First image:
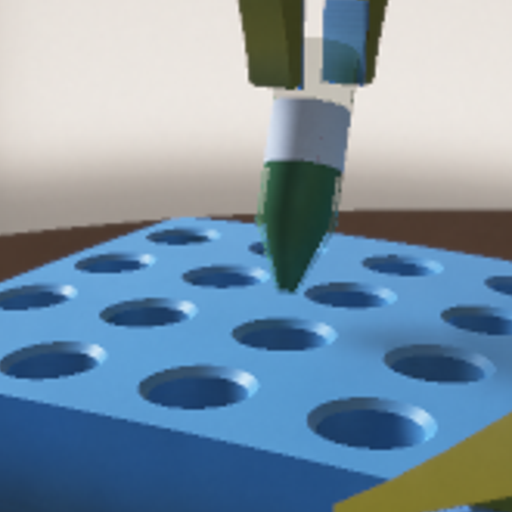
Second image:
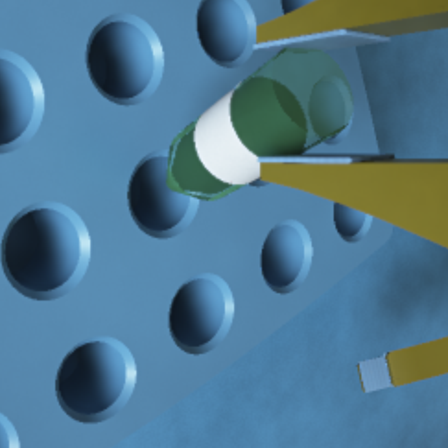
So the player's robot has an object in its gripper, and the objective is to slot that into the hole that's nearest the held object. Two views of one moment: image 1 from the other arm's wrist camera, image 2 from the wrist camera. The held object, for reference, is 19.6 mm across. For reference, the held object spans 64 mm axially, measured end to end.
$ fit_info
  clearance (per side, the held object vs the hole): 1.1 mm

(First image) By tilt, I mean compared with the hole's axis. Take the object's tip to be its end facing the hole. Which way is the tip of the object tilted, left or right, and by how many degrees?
Left, 7 degrees
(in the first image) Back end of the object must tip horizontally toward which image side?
Left
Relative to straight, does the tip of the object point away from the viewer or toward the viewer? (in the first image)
toward
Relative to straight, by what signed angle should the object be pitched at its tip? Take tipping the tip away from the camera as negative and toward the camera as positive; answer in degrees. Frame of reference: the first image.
-21°
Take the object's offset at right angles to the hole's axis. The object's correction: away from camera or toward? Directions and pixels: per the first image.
Toward the camera.
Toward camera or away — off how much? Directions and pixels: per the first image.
5.1 mm away from the camera.
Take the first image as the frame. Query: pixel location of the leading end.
(286, 293)
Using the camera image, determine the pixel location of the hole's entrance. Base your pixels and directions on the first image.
(284, 333)
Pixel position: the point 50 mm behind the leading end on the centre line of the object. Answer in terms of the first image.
(313, 100)
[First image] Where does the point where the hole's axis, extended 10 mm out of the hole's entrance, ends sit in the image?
(284, 294)
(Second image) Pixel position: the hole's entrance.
(165, 194)
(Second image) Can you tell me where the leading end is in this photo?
(174, 182)
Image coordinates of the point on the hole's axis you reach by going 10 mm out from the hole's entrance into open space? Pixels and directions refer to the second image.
(186, 196)
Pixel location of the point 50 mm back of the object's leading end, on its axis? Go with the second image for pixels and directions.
(275, 114)
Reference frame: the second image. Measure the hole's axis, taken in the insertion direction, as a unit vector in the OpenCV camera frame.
[-0.67, 0.07, 0.74]
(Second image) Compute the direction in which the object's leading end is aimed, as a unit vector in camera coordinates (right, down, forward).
[-0.49, 0.40, 0.77]
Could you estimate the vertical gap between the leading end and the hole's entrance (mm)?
8.9 mm
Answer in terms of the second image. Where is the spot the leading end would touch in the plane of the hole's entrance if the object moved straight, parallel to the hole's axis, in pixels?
(155, 181)
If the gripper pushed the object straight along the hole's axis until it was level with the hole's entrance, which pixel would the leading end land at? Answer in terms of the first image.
(285, 327)
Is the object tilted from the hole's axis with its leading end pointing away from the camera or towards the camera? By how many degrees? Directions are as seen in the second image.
away, 13 degrees
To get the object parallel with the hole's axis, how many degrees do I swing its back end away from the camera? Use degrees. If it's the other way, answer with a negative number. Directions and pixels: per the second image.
13
